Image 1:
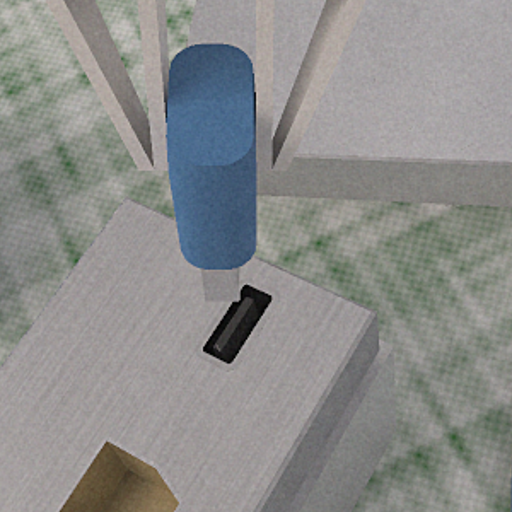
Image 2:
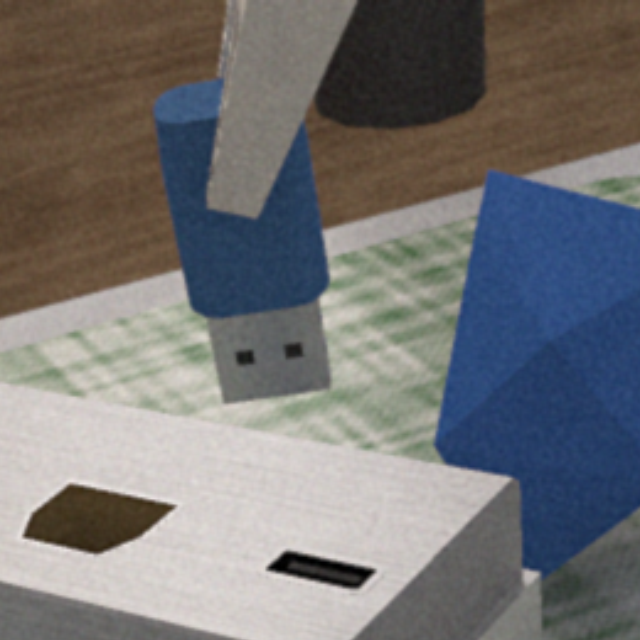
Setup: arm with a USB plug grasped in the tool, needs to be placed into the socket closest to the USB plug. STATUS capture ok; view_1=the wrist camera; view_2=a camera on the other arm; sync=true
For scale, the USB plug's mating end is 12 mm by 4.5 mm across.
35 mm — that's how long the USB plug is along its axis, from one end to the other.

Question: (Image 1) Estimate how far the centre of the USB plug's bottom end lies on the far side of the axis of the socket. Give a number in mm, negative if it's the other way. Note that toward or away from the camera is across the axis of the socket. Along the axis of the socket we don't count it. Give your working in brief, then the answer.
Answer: Image 1: leading end at (222,258), socket at (237,323)
Image 2: leading end at (277,387), socket at (321,570)
Let g be the gap along the axis, d the offset away from image 1's camera, and s the offset to the right in image 1
s ≈ 0.7 mm
In image 1 it looks 8.4 mm out along the axis: 0.46 g + 0.89 d = 8.4
In image 2 it looks 20.5 mm out along the axis: 0.86 g + 0.13 d - 0.49 s = 20.5
Solving: g = 24.7 mm, d = -3.4 mm
Answer: -3.4

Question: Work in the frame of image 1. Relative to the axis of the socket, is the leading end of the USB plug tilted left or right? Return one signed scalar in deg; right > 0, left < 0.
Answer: -6

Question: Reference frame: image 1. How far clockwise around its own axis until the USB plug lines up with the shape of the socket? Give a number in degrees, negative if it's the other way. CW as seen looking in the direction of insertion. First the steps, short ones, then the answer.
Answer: Across its leading end, its midline runs from (205,258) to (240,258)
Matched to the socket, that would run from (207,250) to (237,266)
So it's rolled about 31° counterclockwise
Answer: 31

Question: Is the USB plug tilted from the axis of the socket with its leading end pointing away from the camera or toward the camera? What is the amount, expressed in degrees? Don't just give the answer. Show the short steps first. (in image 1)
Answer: Leading end at (222,258)
30 mm back along its center line: (212,128)
If it were straight, that would be at (177,113)
The difference has a component of 22.7 px toward the camera
At about 7.75 px/mm, that's 22.7 / 7.75 = 2.9 mm
Its top leans asin(2.9 / 30) = 6° that way, so its leading end points away from the camera
Answer: 6 degrees away
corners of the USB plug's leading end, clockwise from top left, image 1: (206,217), (240,217), (239,302), (203,302)
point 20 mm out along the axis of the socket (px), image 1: (216,257)
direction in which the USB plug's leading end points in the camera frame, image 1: [0.00, 0.44, 0.90]
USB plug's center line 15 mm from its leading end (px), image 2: (255,267)
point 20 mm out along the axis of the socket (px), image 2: (307,415)
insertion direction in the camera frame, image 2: [0.12, 0.81, 0.57]
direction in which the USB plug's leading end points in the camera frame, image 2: [0.19, 0.73, 0.66]
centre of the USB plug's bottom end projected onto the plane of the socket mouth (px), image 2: (296,579)
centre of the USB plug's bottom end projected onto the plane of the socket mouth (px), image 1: (248,340)
